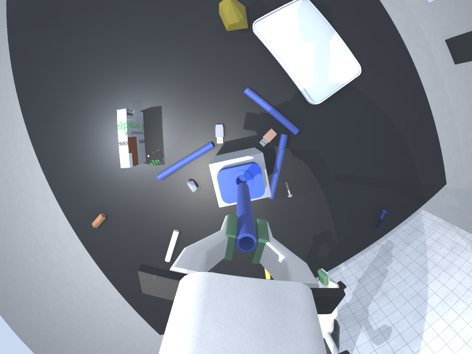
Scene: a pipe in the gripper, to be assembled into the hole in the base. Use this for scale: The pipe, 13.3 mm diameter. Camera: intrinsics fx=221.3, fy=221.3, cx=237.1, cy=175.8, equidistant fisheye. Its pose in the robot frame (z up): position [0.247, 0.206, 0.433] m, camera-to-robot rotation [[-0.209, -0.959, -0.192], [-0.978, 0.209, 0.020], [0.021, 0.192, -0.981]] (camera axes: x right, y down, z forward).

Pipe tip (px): (243, 188)
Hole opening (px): (241, 181)
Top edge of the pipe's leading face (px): (243, 182)
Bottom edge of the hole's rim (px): (241, 186)
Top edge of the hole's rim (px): (241, 176)
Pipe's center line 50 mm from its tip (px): (243, 201)
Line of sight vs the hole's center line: 13°
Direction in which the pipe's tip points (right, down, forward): [0.01, -0.21, 0.98]
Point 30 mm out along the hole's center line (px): (242, 186)
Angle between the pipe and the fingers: 11°

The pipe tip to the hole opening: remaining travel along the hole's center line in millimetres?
Can't tell exactly when looking along the axis: about 34 to 64 mm. A look from the side would settle it.
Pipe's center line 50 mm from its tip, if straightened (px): (245, 200)
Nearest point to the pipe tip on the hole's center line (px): (243, 188)
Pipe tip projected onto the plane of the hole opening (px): (241, 181)

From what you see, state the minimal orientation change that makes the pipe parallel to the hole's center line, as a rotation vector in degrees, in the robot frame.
[2, 1, 0]

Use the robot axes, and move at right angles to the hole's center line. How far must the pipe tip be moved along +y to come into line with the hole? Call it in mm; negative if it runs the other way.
-0.1

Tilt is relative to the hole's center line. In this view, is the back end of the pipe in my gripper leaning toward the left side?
Yes

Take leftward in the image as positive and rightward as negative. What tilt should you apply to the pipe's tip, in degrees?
2°

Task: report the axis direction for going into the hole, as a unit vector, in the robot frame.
[0.00, 0.00, -1.00]

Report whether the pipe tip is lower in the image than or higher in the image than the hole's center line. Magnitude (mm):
0.0 mm

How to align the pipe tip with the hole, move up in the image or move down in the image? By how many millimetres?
0.0 mm
